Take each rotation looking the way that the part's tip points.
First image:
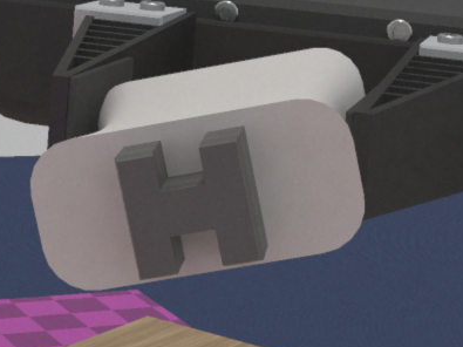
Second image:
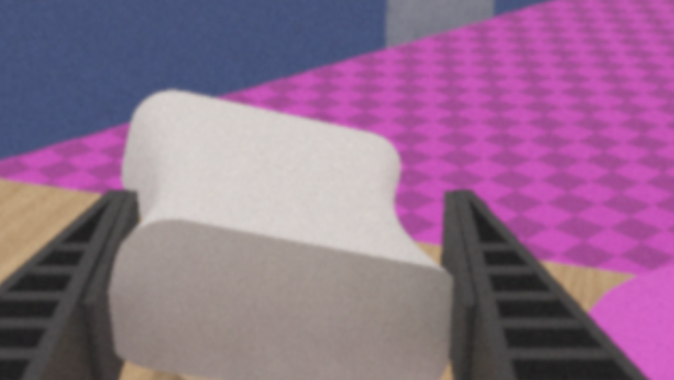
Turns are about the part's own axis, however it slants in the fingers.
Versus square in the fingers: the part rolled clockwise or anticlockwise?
clockwise
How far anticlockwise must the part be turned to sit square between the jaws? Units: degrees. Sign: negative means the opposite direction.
16
